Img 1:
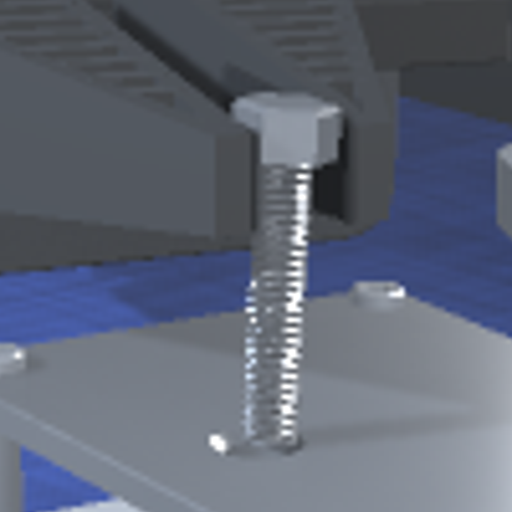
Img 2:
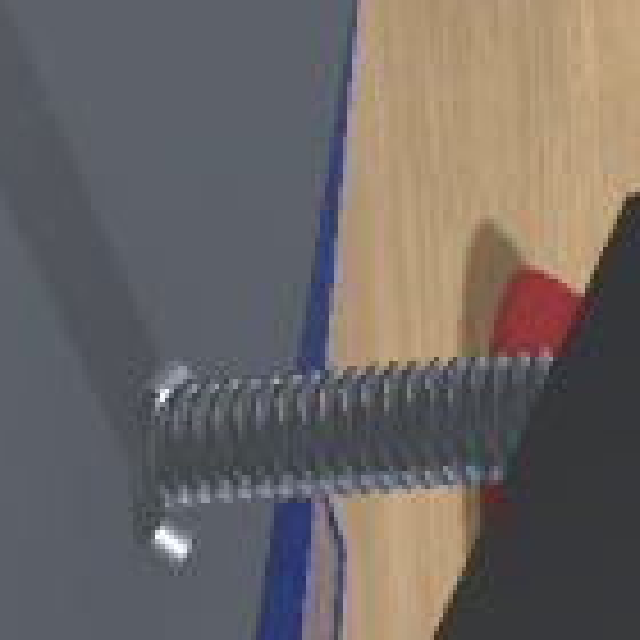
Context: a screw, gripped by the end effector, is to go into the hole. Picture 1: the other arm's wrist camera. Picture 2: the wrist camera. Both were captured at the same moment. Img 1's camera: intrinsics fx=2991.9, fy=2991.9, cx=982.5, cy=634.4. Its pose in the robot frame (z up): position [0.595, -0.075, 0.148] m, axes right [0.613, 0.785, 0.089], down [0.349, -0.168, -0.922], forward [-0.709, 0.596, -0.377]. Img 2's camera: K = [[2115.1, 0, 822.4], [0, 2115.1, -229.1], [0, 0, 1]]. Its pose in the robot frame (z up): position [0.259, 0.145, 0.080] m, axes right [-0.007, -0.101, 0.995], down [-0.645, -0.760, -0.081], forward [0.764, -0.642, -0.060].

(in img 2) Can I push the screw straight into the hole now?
No. Tilt the screw's rear end 3° further from the camera, pivoting on its tip. Move the screw 0.8 mm toward the bottom of the picture and 1.0 mm further from the camera. Then push it straight in.
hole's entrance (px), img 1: (257, 443)
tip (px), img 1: (269, 439)
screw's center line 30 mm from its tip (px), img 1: (284, 160)
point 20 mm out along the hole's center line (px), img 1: (257, 260)
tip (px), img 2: (168, 446)
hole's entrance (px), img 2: (169, 465)
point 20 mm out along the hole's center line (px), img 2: (581, 439)
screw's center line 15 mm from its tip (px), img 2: (473, 418)
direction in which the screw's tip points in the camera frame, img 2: [-0.99, 0.12, 0.11]
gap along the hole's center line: 0.3 mm
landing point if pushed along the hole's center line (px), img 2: (162, 447)
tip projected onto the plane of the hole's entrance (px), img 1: (269, 442)
